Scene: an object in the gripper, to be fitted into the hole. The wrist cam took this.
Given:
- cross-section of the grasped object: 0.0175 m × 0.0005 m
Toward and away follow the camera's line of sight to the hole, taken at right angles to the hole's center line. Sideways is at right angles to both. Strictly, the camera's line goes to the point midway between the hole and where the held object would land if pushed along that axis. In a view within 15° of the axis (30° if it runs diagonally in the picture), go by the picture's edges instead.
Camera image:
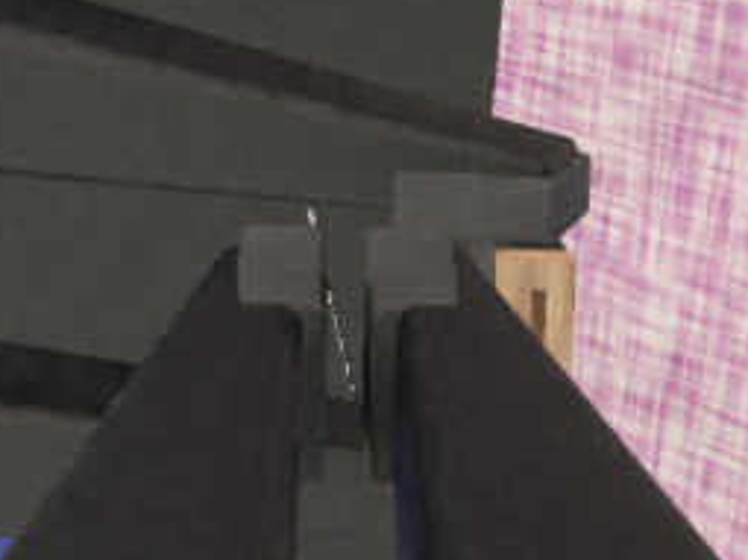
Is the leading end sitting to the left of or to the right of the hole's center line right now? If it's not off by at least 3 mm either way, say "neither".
left

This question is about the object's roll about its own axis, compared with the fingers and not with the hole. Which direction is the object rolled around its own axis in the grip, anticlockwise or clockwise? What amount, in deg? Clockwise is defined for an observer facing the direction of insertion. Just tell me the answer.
15° anticlockwise

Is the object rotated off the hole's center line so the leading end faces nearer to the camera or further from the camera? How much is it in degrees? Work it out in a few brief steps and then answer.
Leading end at [329, 290]
30 mm back along its center line: [344, 346]
If it were straight, that would be at [354, 386]
The difference has a component of 40.1 px nearer to the camera
At about 10.62 px/mm, that's 40.1 / 10.62 = 3.8 mm
Its back end leans asin(3.8 / 30) = 7° that way, so its leading end points further from the camera
Final answer: 7° further

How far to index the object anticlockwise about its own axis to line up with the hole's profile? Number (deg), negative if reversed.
-14

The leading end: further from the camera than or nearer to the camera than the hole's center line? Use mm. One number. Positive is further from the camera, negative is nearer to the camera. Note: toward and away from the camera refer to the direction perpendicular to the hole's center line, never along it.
-18.6

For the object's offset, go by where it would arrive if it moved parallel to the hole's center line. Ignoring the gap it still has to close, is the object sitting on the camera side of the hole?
Yes

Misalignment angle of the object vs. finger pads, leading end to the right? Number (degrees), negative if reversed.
-2

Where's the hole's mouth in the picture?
[535, 373]

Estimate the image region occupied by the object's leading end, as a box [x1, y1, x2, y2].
[308, 211, 351, 367]

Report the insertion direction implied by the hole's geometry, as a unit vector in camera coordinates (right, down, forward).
[-0.07, -0.33, 0.94]

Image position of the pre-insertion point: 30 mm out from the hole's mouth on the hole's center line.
[593, 479]

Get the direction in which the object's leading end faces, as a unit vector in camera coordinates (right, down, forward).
[-0.04, -0.21, 0.98]

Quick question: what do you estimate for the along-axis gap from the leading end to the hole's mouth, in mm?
2.9

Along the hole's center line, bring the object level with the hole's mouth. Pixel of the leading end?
[327, 282]
